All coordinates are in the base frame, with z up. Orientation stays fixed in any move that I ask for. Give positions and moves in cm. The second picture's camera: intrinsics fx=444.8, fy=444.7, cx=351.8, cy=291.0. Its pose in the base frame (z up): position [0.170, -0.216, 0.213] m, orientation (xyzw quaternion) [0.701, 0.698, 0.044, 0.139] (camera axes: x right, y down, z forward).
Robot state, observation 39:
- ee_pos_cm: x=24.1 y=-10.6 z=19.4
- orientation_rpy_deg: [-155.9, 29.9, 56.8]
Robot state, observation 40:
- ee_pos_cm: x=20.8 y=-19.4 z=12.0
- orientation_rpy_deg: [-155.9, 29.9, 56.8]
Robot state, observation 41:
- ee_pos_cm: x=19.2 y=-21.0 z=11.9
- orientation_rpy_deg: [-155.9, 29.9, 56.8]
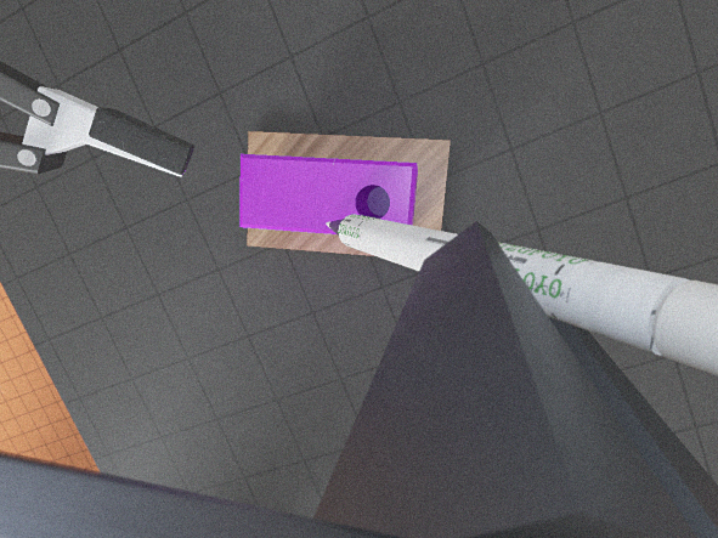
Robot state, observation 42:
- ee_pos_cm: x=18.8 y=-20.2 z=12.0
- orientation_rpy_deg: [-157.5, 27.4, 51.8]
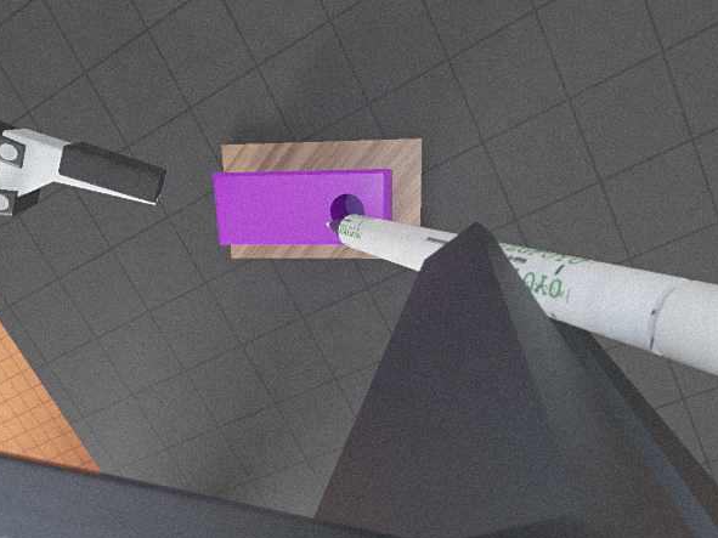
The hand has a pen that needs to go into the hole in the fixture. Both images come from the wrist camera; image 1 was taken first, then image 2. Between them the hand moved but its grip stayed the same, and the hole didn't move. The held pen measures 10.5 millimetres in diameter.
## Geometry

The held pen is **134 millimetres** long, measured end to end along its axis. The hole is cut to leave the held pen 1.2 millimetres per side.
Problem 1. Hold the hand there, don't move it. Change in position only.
x=0.0 y=0.0 z=0.0

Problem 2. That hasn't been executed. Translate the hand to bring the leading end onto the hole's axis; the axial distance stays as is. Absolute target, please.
x=18.4 y=-19.5 z=12.0

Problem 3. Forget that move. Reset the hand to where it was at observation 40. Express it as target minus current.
x=2.0 y=0.8 z=0.0
